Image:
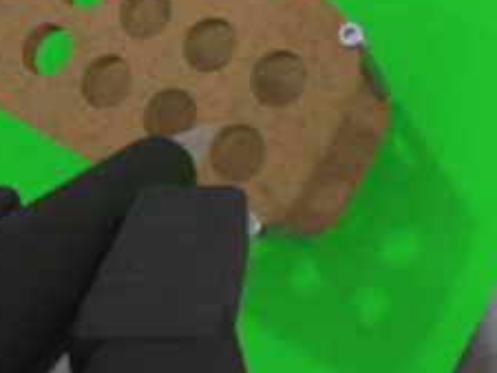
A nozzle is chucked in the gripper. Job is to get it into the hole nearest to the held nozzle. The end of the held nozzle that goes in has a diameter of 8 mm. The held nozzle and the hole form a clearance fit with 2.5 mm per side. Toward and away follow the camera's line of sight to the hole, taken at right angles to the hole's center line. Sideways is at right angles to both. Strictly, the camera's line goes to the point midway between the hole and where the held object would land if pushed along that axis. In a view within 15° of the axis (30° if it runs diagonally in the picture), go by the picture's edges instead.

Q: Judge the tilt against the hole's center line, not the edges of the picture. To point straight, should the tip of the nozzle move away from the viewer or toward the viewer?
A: toward
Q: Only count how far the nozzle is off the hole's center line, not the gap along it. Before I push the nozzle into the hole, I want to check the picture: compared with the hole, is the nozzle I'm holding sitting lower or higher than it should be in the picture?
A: higher
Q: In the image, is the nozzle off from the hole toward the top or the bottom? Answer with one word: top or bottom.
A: top
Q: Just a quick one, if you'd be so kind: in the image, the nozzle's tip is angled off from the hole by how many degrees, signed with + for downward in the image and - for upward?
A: -12°
